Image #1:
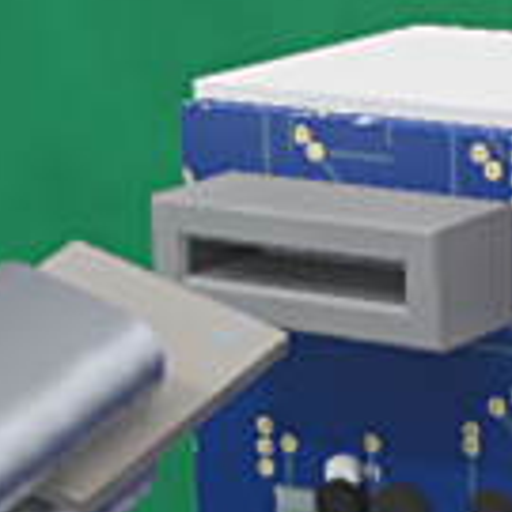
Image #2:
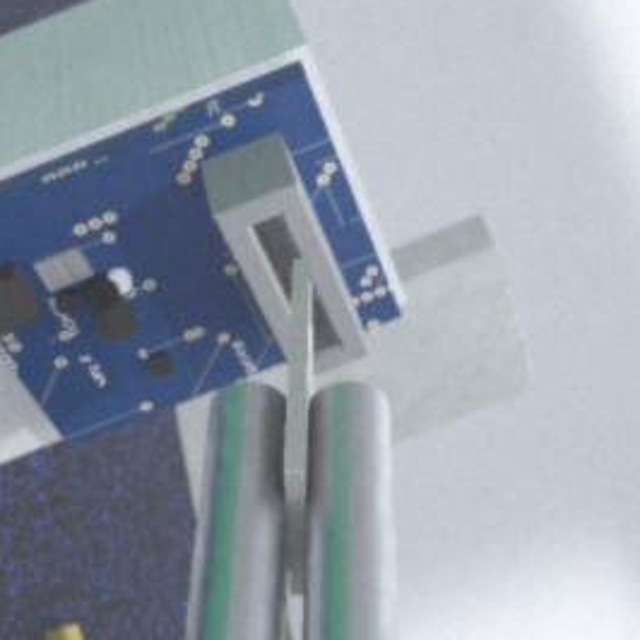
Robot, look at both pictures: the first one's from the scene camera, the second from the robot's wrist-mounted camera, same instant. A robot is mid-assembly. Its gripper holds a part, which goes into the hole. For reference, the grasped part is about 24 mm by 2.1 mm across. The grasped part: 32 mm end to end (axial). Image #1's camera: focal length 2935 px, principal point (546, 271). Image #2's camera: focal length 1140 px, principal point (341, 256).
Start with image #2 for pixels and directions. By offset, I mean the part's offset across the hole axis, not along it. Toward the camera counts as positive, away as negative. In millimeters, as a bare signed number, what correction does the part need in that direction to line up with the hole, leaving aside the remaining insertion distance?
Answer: -3.9
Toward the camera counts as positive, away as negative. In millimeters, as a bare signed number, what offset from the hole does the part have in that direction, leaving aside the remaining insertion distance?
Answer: 3.9
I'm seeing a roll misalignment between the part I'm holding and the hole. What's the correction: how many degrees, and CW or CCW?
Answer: 18° CCW
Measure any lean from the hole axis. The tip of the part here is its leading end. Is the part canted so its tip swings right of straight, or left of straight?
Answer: Right
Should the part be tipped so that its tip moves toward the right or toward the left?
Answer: Its tip should move toward the left.
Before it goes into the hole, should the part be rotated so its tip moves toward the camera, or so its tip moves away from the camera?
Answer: It should be rotated so its tip moves away from the camera.
